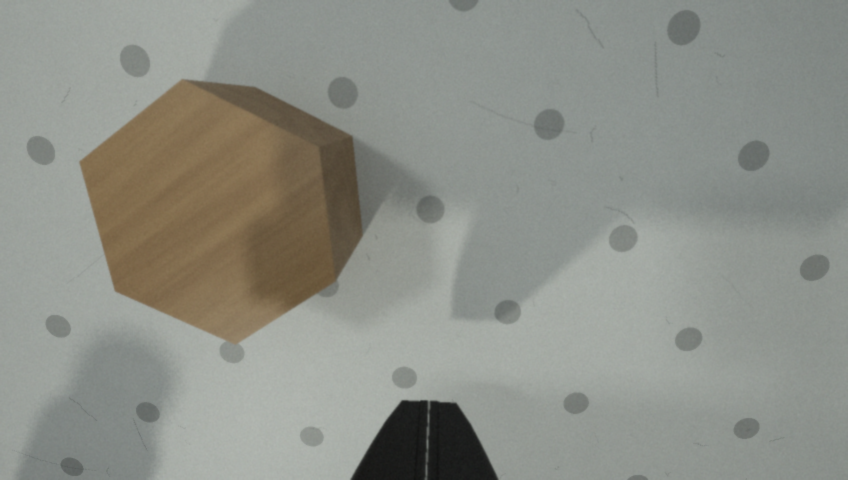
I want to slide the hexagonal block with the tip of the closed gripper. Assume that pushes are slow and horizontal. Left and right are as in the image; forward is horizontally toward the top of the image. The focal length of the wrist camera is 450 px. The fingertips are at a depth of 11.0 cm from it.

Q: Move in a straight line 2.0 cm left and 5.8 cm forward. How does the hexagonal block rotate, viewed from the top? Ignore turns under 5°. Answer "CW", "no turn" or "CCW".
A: CCW

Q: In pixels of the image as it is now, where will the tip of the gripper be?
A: (333, 179)

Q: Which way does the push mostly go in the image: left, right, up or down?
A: up

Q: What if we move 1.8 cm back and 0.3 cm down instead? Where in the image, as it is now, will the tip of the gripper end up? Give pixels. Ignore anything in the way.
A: (428, 465)

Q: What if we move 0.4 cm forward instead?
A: (428, 400)
